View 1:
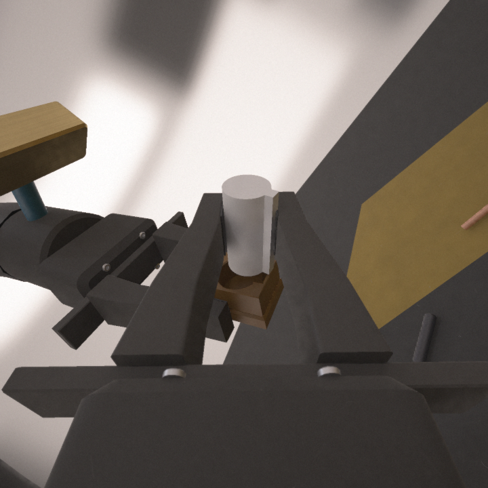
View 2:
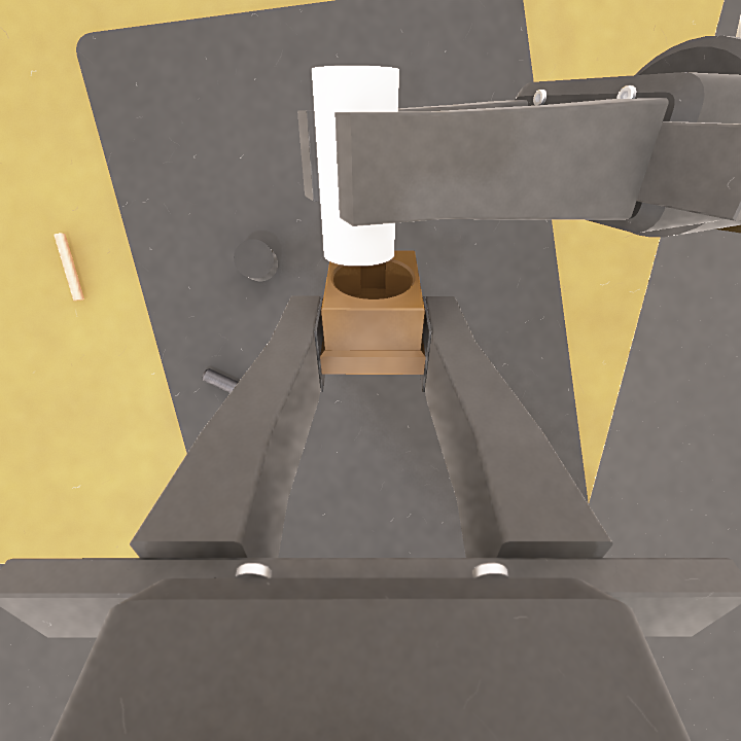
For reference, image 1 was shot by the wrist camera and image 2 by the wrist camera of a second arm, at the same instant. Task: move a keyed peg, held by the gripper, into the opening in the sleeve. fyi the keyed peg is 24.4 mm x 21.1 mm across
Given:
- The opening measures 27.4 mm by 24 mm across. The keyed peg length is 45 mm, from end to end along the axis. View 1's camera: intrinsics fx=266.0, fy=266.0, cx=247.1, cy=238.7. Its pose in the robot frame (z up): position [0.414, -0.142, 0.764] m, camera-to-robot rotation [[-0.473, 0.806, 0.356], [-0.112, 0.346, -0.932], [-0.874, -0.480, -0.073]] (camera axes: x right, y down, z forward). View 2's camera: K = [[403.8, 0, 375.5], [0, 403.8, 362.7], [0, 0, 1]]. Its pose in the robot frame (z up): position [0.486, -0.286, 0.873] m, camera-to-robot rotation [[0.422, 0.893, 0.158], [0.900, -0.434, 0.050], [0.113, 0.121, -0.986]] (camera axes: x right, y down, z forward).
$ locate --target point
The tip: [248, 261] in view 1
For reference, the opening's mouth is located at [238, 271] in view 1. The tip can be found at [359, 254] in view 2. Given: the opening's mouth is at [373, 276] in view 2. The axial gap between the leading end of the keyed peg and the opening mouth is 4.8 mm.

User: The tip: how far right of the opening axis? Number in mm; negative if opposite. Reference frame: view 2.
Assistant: -4.1
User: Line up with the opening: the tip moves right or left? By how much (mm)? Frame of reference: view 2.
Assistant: 4.1 mm right
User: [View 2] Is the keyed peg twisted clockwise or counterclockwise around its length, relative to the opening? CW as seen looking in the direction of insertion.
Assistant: Clockwise
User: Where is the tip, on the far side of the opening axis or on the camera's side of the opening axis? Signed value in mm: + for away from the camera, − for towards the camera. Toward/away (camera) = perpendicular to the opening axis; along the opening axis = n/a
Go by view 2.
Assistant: 4.8
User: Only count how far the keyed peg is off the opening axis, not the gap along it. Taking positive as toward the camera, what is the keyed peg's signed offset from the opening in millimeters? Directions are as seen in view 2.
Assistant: -4.8 mm
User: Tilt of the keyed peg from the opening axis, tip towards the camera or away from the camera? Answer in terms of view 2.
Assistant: Towards
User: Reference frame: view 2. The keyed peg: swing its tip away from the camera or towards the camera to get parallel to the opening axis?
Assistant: Away
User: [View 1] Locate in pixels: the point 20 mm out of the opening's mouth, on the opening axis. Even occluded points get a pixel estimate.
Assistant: [231, 243]
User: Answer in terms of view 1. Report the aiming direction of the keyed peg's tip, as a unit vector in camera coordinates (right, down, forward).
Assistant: [0.02, 0.76, 0.65]
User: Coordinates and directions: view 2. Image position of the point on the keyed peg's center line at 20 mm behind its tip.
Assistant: [357, 182]
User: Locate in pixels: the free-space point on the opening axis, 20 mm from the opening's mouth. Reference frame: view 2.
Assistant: [373, 210]
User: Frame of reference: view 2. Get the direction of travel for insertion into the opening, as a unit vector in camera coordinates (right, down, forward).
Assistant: [-0.01, 0.75, 0.67]
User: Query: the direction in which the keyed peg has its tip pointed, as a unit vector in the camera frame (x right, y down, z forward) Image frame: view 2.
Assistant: [0.00, 0.84, 0.54]
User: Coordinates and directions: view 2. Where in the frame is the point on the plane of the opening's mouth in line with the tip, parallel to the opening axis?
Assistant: [359, 268]
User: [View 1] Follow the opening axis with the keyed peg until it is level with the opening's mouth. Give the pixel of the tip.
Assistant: [249, 268]
